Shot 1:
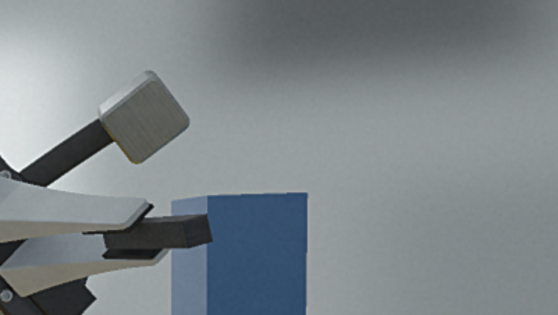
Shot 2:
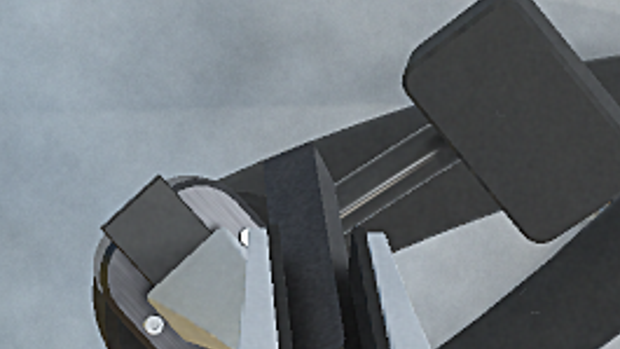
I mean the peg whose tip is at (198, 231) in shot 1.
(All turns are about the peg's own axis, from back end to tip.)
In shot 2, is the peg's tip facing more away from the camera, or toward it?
away
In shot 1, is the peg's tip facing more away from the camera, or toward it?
toward
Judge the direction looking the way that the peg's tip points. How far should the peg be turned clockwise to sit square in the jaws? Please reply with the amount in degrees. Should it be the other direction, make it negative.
29
